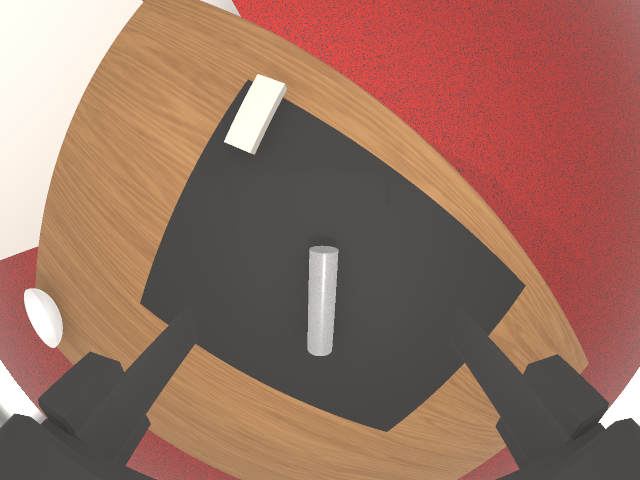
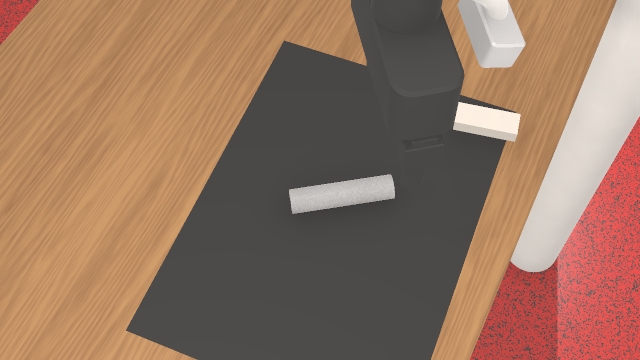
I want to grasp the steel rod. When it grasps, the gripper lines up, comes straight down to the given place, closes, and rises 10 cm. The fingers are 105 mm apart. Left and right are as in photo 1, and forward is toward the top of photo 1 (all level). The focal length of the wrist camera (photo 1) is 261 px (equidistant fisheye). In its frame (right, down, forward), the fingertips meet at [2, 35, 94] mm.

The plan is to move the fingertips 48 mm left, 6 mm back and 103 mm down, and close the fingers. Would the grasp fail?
Yes
